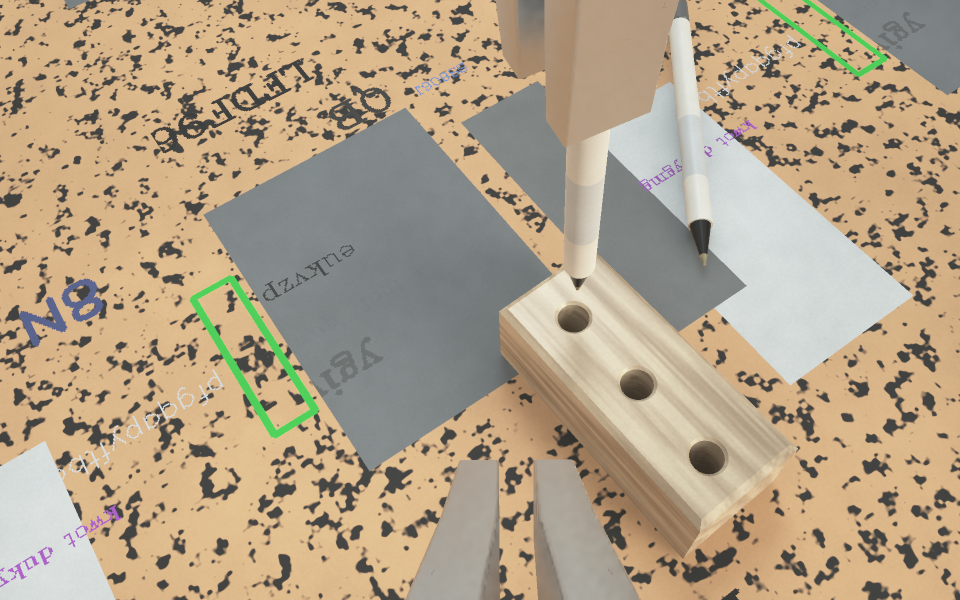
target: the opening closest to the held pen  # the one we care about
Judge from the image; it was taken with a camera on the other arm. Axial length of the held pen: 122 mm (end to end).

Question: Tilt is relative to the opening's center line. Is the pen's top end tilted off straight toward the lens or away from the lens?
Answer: Toward the lens, 8 degrees.
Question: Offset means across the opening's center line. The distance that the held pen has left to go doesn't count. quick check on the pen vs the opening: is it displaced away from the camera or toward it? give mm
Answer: away from the camera, 2.0 mm
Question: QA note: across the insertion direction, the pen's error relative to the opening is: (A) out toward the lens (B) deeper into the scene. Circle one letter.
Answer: B
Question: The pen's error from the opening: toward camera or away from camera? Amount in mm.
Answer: Away from camera, 2.0 mm.
